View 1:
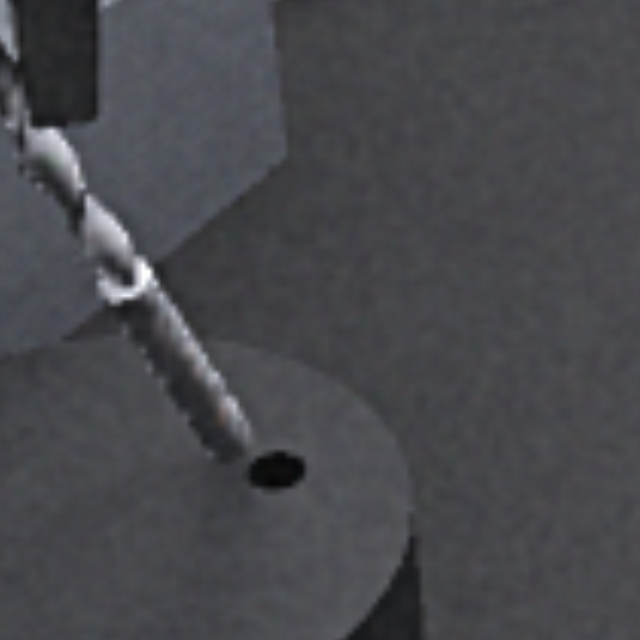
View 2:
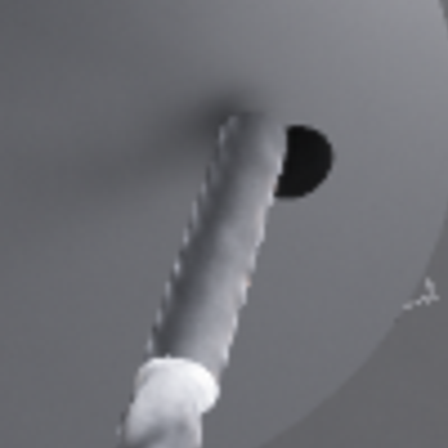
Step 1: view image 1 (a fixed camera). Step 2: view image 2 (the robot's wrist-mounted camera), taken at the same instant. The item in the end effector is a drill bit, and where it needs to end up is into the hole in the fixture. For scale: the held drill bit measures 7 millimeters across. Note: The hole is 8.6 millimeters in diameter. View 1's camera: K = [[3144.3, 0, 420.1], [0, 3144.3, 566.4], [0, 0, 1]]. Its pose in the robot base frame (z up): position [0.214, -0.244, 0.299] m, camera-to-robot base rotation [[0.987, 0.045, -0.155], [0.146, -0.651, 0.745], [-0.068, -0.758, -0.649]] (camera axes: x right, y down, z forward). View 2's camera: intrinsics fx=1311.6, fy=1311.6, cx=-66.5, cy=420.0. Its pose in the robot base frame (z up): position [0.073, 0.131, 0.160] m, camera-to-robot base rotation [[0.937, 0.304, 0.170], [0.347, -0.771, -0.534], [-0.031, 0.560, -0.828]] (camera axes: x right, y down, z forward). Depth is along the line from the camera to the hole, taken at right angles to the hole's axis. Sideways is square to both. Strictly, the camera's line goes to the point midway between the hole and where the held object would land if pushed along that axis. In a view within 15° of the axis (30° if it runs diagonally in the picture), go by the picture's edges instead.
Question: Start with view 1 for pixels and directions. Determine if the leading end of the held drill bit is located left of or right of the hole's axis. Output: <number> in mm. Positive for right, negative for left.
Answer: -5.5
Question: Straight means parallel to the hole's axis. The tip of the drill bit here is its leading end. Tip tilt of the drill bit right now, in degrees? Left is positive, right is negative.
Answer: -16°
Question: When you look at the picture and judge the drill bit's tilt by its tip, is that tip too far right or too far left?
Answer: The tip is too far right.
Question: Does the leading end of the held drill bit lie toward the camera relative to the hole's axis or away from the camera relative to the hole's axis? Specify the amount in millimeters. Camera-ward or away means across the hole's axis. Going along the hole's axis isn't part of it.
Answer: Away, 3.6 mm
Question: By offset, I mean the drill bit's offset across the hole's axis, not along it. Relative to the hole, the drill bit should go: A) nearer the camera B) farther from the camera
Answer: A
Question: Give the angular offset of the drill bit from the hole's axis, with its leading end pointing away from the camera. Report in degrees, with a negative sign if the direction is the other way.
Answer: 14
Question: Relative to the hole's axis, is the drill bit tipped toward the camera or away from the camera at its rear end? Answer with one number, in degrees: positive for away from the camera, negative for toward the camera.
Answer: -14
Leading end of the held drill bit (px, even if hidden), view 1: (232, 445)
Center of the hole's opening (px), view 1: (276, 471)
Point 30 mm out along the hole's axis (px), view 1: (254, 296)
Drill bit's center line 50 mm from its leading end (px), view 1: (91, 230)
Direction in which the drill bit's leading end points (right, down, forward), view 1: [0.31, 0.52, 0.80]
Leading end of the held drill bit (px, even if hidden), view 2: (254, 136)
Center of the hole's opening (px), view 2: (293, 162)
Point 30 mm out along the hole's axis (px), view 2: (358, 295)
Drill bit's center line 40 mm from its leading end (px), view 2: (174, 392)
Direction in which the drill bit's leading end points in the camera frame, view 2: [0.33, -0.69, 0.64]
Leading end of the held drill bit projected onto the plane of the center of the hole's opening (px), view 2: (250, 126)
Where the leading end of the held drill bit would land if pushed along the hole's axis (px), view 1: (235, 460)
